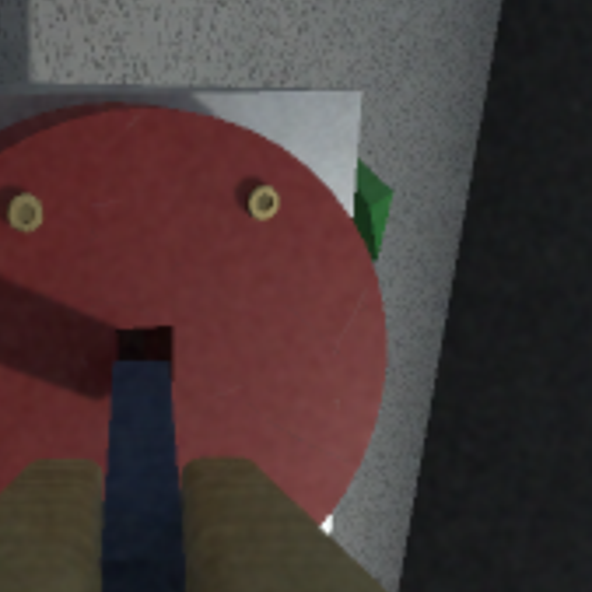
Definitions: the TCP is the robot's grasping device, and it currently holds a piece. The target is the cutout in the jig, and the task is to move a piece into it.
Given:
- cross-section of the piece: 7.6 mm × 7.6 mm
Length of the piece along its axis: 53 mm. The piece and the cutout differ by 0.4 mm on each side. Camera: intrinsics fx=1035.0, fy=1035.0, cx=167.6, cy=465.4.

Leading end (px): (141, 386)
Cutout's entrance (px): (145, 356)
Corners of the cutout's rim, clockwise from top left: (116, 329), (173, 325), (173, 382), (117, 387)
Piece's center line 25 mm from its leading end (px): (142, 464)
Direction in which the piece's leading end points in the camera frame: [-0.03, -0.43, 0.90]
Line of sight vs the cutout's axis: 24°
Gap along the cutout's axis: 2.9 mm
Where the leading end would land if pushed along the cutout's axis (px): (135, 380)
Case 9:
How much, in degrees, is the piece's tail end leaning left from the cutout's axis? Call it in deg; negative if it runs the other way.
+17
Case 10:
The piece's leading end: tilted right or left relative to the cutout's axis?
Right
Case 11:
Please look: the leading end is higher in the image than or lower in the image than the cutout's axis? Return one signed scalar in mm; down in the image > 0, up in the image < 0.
+3.4
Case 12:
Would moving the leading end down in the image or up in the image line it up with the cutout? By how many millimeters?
3.4 mm up
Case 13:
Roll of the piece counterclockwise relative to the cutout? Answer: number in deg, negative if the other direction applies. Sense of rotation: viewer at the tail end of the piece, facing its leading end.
+1
